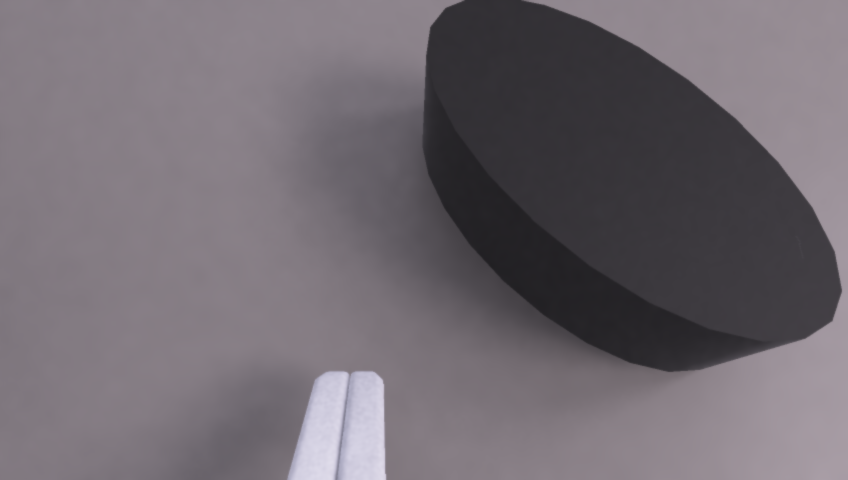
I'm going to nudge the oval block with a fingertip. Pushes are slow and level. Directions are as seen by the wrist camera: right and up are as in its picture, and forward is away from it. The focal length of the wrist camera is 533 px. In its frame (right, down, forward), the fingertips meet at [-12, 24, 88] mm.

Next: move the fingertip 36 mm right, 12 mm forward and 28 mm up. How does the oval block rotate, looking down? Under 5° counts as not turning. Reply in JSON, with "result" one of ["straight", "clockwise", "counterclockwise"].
{"result": "straight"}
